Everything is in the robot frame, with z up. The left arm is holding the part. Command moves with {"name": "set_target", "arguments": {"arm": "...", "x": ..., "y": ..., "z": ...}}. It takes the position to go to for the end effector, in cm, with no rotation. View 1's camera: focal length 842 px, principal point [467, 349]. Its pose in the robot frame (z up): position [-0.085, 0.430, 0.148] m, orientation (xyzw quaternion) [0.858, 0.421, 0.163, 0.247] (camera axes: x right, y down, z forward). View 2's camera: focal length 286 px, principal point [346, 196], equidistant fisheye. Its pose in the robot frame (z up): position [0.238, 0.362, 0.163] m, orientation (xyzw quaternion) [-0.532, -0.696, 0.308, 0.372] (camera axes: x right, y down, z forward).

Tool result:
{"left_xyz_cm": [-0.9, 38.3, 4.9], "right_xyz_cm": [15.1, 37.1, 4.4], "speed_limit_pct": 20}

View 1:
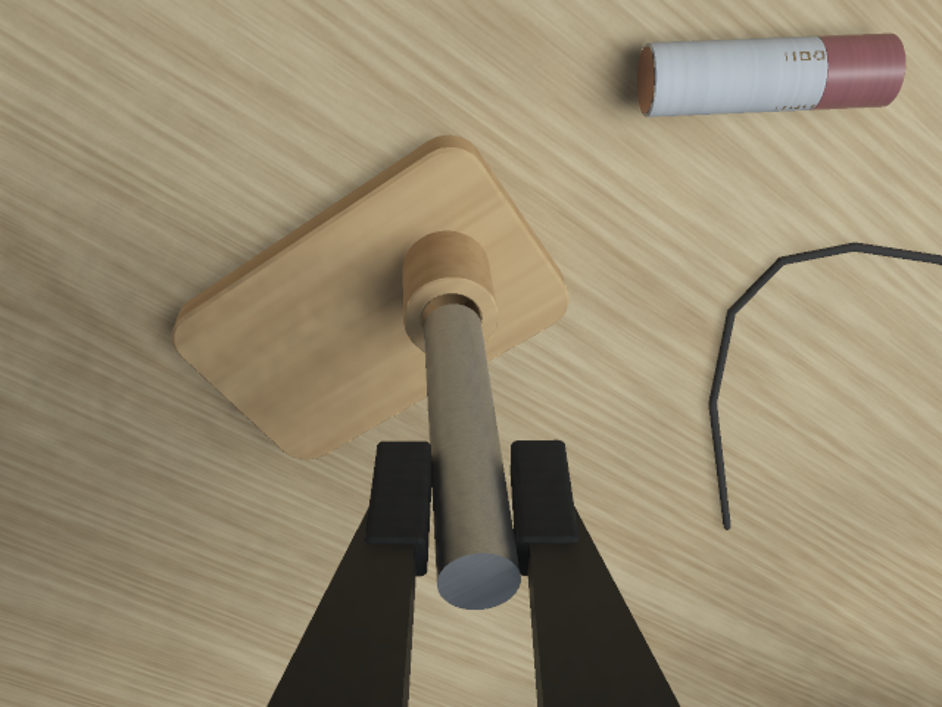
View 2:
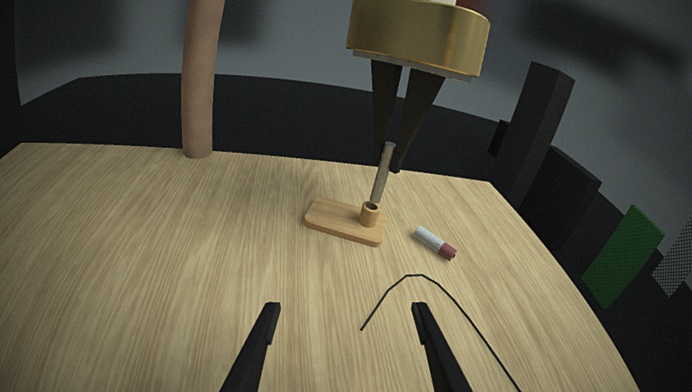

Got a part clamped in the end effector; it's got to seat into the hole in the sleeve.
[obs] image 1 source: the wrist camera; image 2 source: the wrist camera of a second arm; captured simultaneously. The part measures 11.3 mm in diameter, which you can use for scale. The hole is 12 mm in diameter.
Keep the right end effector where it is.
{"name": "set_target", "arguments": {"arm": "right", "x": 15.1, "y": 37.1, "z": 4.4}}
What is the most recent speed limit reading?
20%
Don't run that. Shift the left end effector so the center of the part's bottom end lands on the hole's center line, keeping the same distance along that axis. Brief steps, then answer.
Now at [-0.9, 38.3, 4.9]
Move by [0.2, -0.1, 0.0]
x: -0.9 + 0.2 = -0.7
y: 38.3 - 0.1 = 38.2
z: 4.9 + 0.0 = 4.9
=> {"name": "set_target", "arguments": {"arm": "left", "x": -0.7, "y": 38.2, "z": 4.9}}
